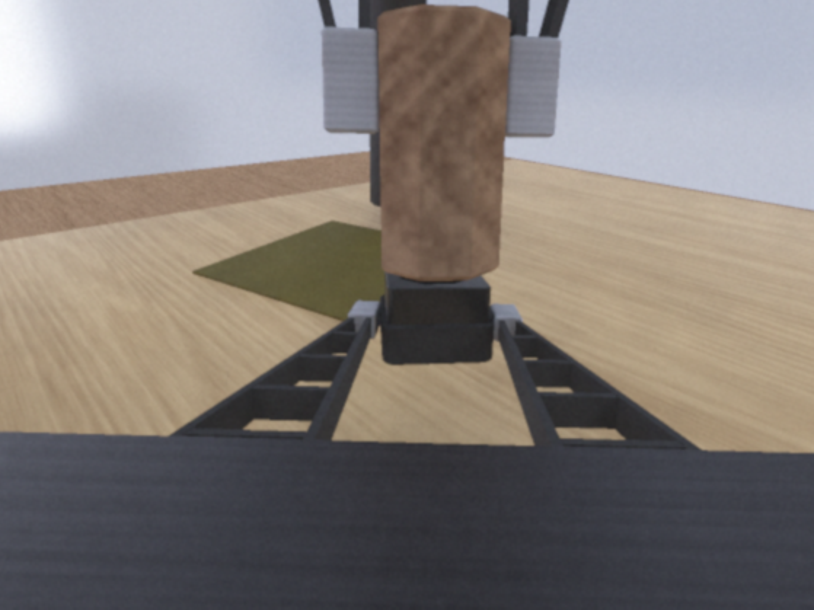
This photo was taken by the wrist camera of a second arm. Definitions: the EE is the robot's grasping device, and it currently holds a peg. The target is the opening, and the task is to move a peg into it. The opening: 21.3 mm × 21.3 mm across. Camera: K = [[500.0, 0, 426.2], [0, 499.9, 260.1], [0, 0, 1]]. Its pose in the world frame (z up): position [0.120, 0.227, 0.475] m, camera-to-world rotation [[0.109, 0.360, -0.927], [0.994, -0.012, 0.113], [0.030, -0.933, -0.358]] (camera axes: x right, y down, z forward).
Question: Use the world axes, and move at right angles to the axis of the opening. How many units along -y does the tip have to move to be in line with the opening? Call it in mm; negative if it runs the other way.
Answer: -8.8
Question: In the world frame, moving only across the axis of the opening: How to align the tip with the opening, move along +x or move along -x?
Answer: -x
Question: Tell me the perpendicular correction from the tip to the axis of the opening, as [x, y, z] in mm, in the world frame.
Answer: [-69.9, 8.8, -9.8]
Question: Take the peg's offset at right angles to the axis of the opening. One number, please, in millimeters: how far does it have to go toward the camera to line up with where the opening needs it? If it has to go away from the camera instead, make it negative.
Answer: -71.1 mm
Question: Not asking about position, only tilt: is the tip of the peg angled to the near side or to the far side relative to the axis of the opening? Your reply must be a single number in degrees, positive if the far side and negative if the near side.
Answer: 2
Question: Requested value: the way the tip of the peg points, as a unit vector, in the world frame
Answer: [0.11, 0.01, -0.99]
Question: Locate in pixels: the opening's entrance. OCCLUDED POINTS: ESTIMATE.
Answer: [434, 274]
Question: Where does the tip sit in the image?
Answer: [438, 265]
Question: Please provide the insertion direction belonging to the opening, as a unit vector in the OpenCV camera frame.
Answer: [-0.02, 0.97, 0.23]
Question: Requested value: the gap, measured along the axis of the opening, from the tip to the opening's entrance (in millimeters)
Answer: 20.3 mm
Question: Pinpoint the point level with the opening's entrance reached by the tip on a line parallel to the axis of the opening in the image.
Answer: [435, 369]
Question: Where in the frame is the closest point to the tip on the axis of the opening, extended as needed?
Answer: [435, 213]
